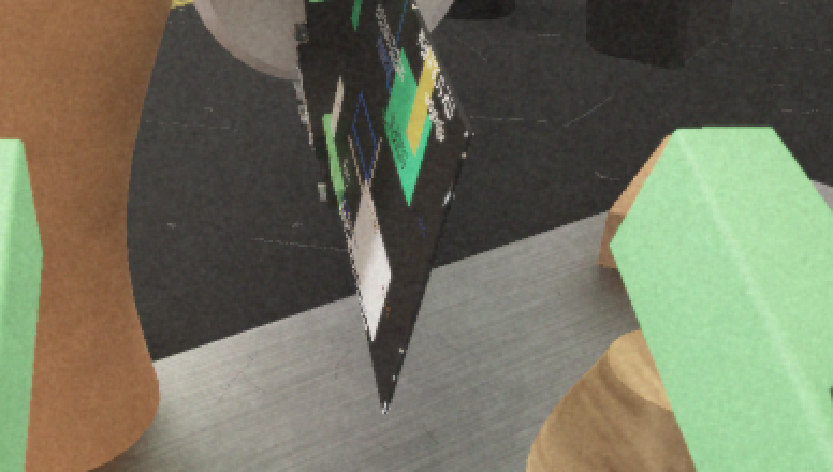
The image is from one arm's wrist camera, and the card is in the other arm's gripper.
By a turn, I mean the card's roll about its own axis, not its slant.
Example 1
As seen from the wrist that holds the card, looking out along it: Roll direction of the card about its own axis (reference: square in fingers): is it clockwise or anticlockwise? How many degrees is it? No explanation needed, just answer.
17° anticlockwise
